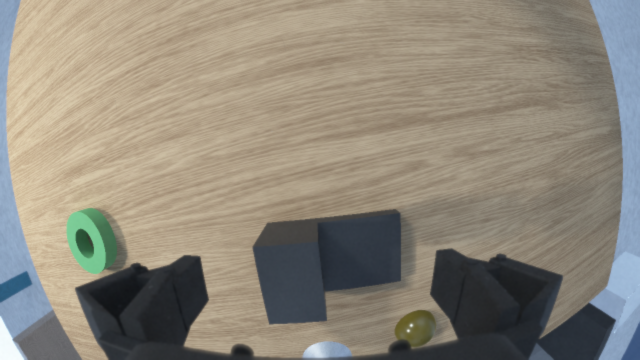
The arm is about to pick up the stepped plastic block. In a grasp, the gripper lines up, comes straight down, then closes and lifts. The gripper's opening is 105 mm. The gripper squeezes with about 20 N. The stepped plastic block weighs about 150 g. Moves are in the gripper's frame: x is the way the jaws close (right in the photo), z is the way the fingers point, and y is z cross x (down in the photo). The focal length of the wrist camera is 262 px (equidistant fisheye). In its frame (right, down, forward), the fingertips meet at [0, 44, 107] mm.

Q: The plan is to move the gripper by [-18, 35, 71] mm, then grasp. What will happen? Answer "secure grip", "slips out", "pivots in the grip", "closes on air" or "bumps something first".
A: secure grip

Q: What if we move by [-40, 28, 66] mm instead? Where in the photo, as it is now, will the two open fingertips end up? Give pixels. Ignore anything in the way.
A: [195, 267] and [336, 270]

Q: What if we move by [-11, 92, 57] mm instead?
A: [241, 343] and [373, 342]
